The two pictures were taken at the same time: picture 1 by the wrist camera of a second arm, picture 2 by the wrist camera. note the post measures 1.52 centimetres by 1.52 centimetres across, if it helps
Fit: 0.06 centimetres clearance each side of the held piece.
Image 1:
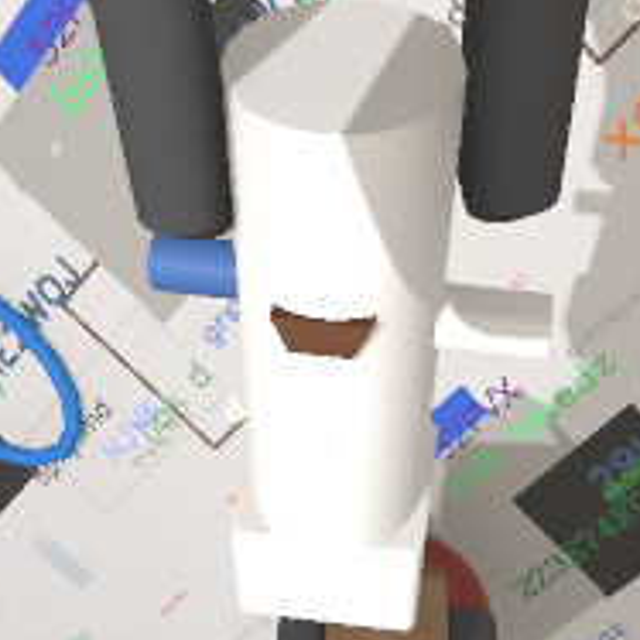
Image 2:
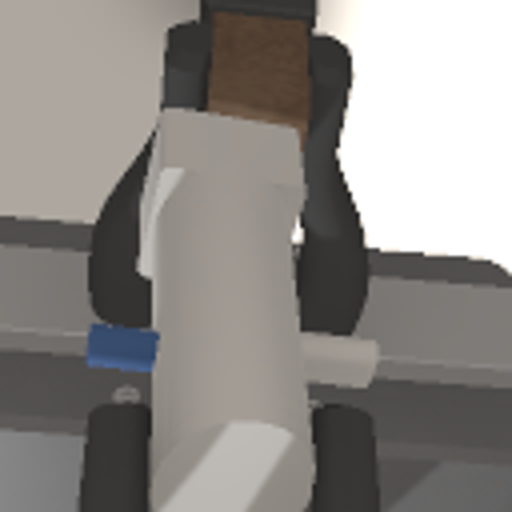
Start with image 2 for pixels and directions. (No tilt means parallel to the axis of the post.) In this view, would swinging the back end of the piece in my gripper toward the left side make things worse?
No
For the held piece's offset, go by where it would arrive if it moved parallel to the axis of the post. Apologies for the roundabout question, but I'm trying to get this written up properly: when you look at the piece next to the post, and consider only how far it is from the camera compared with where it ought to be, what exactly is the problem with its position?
It's too close to the camera
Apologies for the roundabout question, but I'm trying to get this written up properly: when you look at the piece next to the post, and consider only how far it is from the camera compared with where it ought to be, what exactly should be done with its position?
Move it farther from the camera
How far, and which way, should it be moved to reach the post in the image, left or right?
5.6 mm right
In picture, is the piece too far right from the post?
No
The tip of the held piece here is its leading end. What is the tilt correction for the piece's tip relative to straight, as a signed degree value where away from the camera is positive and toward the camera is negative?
-2°
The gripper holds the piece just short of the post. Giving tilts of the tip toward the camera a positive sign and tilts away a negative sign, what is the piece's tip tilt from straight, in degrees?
-2°
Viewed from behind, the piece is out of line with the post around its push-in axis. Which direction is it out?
Clockwise
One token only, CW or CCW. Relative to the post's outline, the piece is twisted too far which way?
CW
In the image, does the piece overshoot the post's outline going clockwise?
Yes.
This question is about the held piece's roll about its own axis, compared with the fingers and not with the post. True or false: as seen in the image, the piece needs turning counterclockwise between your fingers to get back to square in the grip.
True
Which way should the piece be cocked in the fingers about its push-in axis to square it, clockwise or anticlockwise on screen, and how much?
anticlockwise, 12°
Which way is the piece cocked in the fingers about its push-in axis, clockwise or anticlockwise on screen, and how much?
clockwise, 12°
